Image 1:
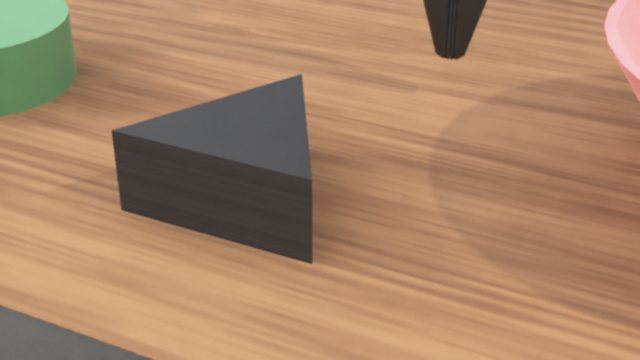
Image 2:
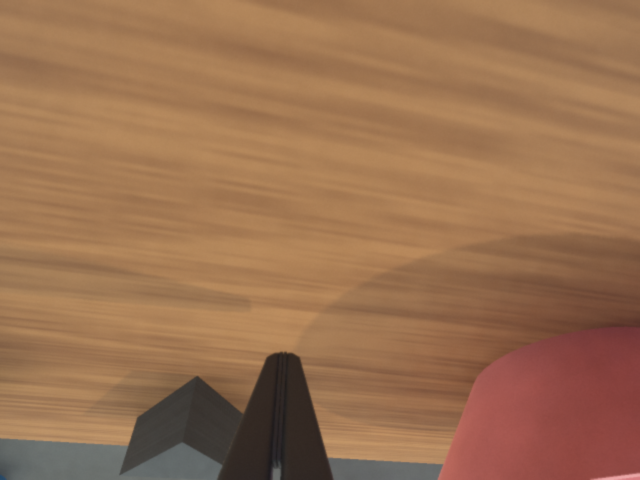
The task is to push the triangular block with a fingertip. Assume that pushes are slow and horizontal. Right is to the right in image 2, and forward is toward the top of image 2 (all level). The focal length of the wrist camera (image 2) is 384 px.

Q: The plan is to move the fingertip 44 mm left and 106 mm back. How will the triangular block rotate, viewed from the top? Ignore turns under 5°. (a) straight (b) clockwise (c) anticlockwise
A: b
